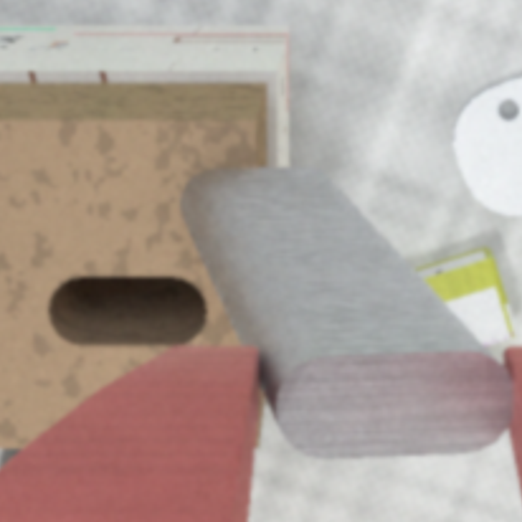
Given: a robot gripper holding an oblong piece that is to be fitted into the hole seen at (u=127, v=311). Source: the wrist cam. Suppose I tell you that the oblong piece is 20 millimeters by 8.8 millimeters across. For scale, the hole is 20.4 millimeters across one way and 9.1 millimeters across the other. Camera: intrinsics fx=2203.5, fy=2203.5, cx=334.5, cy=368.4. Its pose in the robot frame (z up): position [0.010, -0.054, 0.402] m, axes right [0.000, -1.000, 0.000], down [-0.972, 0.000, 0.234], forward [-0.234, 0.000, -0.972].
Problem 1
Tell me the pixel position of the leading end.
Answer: (259, 202)
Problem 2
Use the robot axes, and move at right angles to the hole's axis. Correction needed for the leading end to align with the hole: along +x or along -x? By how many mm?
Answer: -x, 14.5 mm
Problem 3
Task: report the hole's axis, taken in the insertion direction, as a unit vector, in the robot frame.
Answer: [0.00, 0.00, -1.00]
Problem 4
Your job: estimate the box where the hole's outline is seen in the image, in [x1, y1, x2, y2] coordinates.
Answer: [49, 276, 206, 346]
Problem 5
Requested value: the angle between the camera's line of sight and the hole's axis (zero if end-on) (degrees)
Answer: 13.1°
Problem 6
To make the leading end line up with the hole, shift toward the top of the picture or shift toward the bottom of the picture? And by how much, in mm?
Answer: Down, 14.5 mm
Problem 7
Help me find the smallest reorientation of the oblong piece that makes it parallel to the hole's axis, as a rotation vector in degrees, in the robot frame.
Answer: [-8, 1, 0]
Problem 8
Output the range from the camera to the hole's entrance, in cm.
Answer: 28.3 cm
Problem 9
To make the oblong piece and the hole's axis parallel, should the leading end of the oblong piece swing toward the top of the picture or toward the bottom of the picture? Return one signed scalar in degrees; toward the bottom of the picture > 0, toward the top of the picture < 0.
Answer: 0.5
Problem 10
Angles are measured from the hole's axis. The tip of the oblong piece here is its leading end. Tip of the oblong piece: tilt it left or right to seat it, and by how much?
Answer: Right by 8.4°
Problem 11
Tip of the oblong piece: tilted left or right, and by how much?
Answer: Left by 8.4°
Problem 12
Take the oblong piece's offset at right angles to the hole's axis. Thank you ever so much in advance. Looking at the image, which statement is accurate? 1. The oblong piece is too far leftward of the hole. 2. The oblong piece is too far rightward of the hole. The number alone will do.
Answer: 2
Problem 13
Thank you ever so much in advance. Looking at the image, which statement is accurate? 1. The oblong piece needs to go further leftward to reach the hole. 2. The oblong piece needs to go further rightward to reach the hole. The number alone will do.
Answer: 1
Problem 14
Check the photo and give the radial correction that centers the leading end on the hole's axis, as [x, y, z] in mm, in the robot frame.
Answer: [-14.5, 17.0, 0.0]
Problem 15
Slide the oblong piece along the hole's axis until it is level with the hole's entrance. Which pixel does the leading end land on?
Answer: (260, 199)
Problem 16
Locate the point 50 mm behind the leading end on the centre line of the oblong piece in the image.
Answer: (314, 283)
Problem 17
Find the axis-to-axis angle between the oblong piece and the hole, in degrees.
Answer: 8.4°
